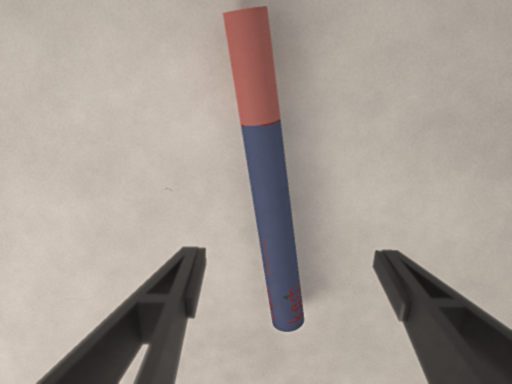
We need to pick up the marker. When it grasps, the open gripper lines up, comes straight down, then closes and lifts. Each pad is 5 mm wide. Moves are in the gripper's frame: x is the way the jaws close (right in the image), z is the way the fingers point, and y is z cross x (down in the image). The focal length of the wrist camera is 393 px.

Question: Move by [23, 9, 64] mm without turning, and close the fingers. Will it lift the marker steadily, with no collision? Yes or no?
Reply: No

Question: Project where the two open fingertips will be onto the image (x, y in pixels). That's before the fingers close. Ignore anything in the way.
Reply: [278, 195] and [383, 197]
